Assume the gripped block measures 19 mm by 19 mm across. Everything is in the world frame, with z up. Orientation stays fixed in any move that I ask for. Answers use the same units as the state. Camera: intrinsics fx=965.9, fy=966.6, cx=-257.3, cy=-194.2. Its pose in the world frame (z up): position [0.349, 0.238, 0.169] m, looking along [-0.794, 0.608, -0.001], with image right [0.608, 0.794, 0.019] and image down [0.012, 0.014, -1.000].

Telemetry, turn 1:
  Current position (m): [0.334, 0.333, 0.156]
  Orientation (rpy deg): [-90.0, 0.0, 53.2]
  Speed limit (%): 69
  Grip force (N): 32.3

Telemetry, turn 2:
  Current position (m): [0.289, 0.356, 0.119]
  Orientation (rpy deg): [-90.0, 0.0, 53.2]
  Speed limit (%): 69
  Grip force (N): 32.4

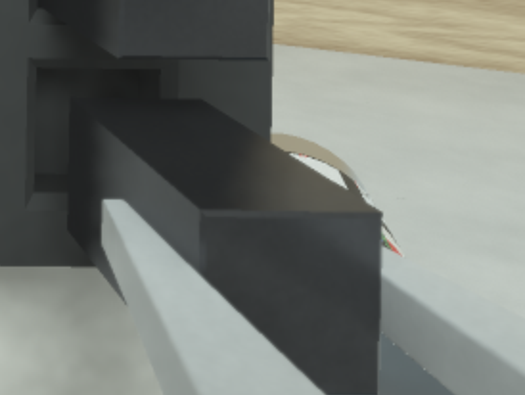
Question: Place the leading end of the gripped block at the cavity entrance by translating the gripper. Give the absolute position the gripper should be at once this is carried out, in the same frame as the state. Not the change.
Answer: [0.280, 0.363, 0.119]
